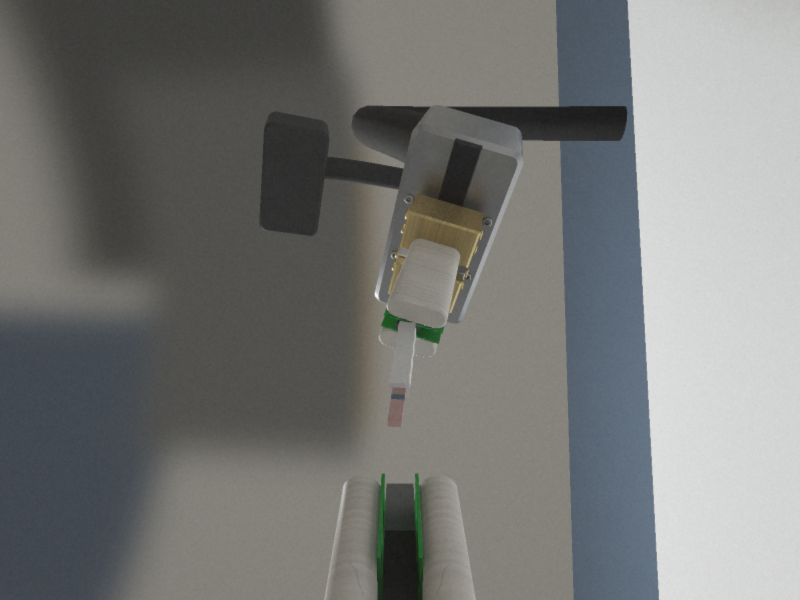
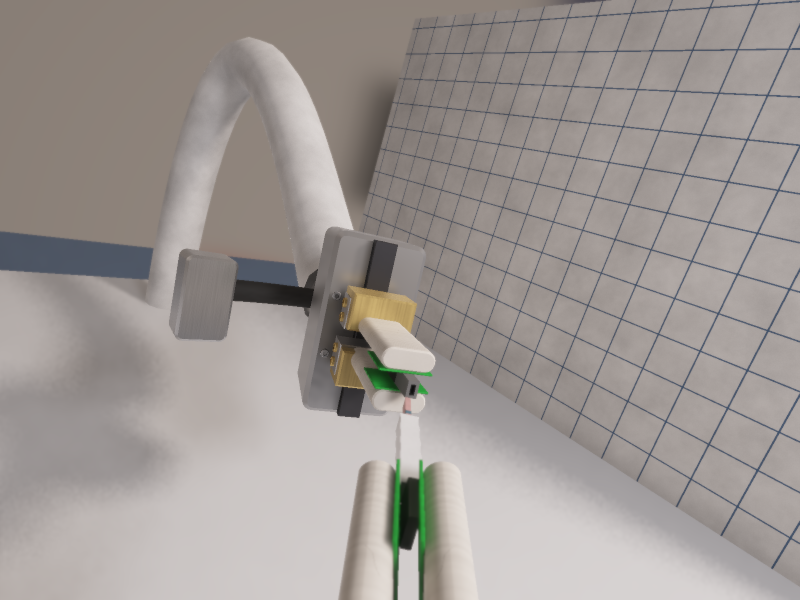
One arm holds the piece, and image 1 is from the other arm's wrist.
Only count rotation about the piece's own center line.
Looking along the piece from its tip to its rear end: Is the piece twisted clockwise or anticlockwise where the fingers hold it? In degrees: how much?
anticlockwise, 14°
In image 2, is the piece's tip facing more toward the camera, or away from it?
away
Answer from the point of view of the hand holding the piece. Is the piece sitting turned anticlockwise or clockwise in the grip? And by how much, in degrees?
clockwise, 14°
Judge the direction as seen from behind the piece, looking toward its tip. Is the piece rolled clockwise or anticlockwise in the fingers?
clockwise
